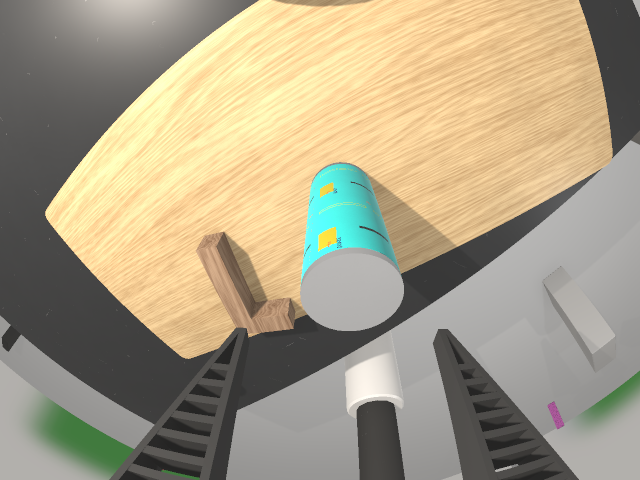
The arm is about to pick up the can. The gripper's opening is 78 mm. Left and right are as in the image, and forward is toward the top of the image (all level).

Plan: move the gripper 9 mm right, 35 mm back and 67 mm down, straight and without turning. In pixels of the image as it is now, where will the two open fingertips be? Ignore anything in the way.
(289, 292) and (409, 293)

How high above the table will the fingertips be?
102 mm

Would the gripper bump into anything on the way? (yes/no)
no

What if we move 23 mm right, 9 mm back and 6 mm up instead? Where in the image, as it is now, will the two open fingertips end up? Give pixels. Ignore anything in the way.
(303, 361) and (479, 355)

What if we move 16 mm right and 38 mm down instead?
(294, 278) and (445, 279)

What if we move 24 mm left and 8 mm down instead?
(200, 317) and (378, 324)

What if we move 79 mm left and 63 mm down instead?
(147, 248) and (267, 252)
